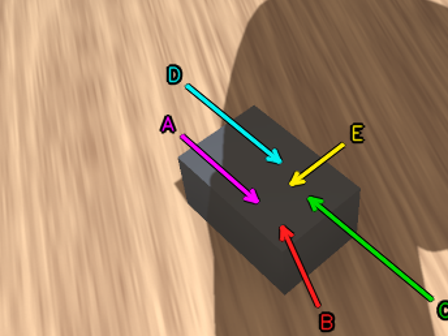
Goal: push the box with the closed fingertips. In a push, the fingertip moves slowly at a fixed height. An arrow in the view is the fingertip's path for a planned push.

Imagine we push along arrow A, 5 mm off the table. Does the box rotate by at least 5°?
No
